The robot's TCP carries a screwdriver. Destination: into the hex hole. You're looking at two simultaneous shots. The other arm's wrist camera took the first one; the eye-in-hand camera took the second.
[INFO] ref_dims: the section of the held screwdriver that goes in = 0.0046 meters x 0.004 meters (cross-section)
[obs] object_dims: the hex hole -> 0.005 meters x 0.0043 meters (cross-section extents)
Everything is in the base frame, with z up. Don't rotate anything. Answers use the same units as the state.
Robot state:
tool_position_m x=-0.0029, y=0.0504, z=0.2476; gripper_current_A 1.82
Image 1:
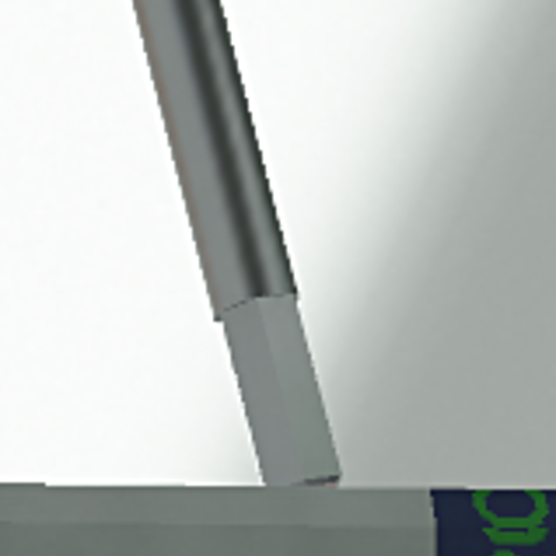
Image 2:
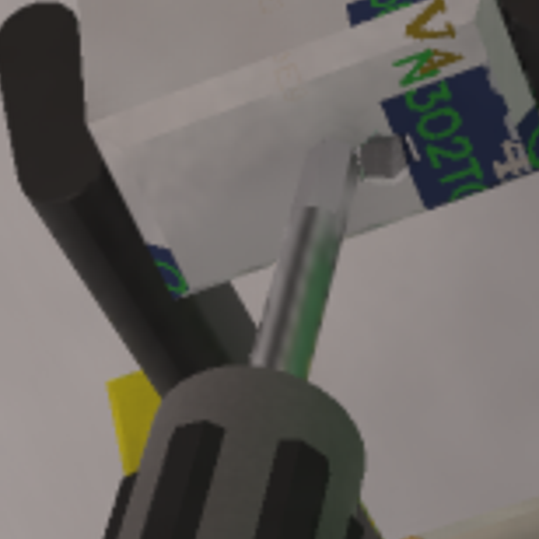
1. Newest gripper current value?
1.82 A
